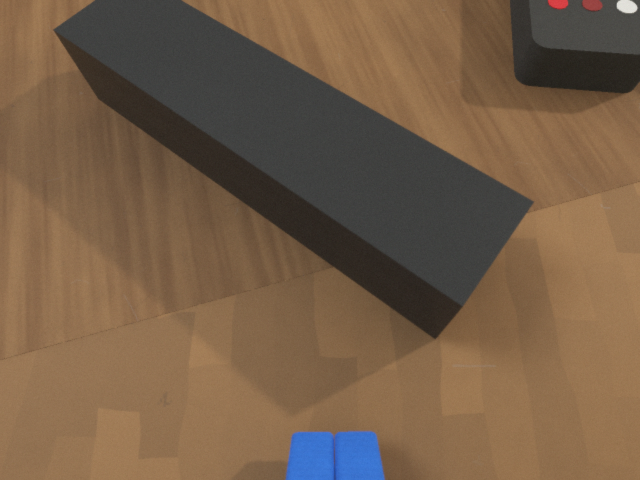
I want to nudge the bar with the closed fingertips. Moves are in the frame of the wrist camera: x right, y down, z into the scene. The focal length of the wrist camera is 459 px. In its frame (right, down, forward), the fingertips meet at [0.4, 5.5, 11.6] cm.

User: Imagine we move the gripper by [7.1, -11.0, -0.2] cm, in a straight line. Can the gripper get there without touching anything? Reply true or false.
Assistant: false

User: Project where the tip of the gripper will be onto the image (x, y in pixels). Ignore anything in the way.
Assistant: [621, 16]

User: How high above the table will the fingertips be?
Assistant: 5.3 cm
